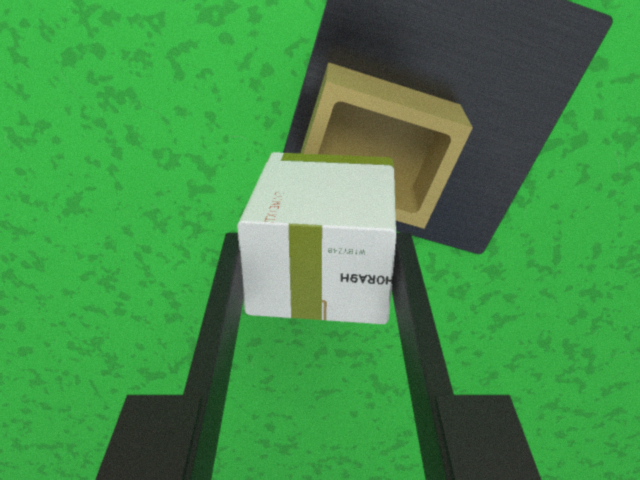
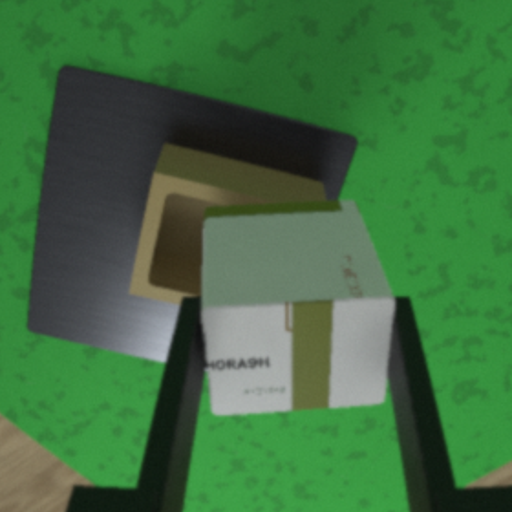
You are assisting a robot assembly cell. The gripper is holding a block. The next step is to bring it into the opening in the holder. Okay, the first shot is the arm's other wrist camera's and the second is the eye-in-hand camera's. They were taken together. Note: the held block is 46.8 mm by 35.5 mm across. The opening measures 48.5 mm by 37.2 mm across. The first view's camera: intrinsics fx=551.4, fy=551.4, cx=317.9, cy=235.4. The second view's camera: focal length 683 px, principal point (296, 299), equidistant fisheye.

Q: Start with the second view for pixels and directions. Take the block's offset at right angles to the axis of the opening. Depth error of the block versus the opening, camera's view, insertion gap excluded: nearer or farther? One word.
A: nearer
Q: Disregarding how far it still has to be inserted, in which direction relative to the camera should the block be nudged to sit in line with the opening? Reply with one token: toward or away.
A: away
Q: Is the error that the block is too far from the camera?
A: No
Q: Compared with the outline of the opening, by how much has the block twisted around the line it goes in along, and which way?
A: Anticlockwise, 17°.
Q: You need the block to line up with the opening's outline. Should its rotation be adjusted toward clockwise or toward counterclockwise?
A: It should be adjusted toward clockwise.
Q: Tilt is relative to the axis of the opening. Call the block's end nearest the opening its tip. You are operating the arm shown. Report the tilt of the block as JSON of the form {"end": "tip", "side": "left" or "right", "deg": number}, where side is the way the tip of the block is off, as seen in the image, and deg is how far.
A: {"end": "tip", "side": "left", "deg": 3}
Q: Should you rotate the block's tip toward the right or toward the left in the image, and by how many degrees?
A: Toward the right, 3°
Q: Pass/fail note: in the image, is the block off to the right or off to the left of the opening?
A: Off to the right
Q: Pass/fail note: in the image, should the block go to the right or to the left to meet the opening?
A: To the left
